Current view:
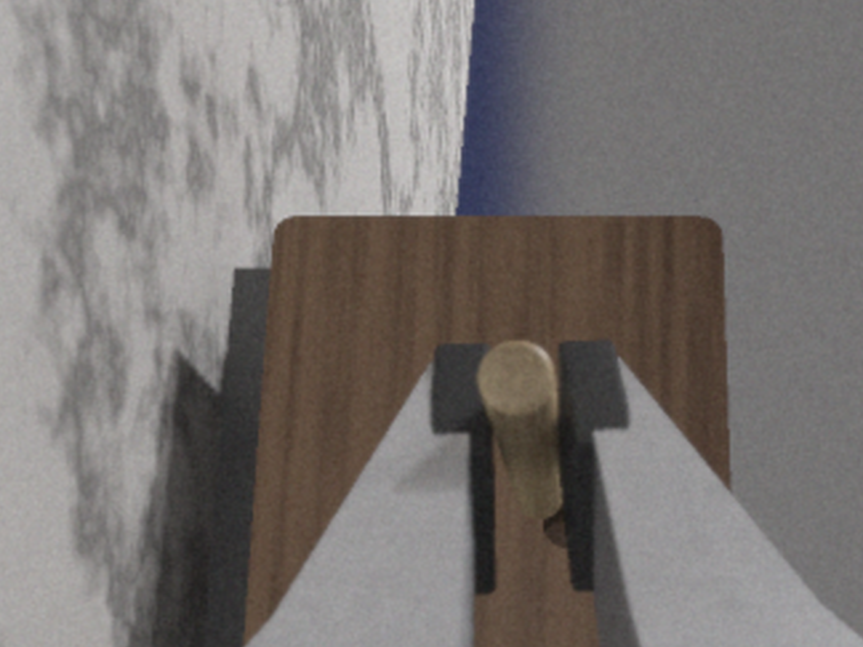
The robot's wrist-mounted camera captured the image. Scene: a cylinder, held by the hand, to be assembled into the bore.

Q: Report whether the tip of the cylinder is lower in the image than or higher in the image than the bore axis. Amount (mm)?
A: 2.2 mm higher
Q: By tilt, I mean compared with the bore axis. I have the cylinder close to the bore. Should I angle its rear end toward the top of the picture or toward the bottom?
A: Top
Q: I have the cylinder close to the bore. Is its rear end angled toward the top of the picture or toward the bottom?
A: Bottom
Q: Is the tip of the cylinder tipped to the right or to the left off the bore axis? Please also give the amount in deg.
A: 1.5° right
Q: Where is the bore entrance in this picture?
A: (568, 524)
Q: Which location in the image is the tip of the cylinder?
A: (539, 496)
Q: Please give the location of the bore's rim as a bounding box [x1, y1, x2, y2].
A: [543, 499, 593, 548]
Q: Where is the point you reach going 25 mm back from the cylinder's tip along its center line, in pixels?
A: (533, 466)
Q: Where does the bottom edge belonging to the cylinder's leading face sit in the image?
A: (539, 516)
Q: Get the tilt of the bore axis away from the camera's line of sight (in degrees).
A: 10.4
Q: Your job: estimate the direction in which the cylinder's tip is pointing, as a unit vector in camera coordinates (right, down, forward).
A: [0.07, 0.20, 0.98]
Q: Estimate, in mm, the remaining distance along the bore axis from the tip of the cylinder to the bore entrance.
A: Unclear from nearly end-on: probably 0 to 18 mm. A look from the side would settle it.
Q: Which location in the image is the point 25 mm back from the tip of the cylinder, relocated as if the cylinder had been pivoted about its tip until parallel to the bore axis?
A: (538, 457)
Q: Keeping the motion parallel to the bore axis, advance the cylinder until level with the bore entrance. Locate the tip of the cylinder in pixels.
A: (539, 509)
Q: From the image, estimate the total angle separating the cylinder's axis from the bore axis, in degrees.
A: 3.2
